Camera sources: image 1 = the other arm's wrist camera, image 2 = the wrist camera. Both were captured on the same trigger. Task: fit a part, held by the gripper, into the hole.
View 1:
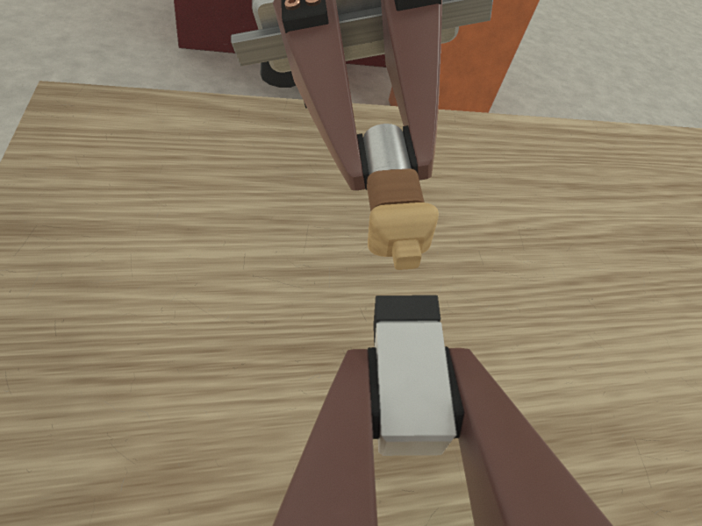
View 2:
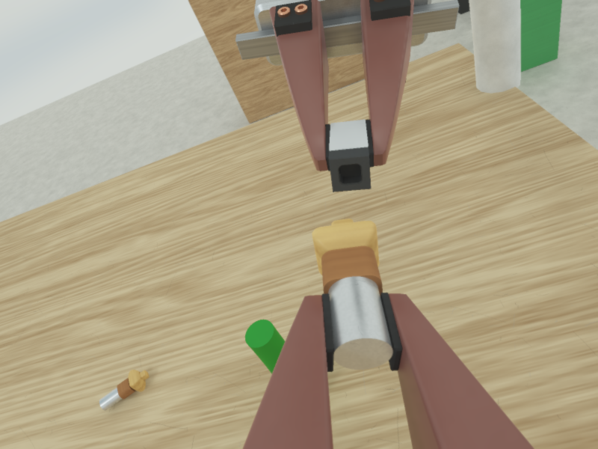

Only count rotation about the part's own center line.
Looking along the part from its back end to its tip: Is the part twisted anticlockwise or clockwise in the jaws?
anticlockwise
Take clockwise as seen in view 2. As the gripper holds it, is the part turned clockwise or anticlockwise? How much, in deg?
8 degrees anticlockwise
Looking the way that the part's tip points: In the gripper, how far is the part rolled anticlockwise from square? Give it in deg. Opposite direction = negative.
+8
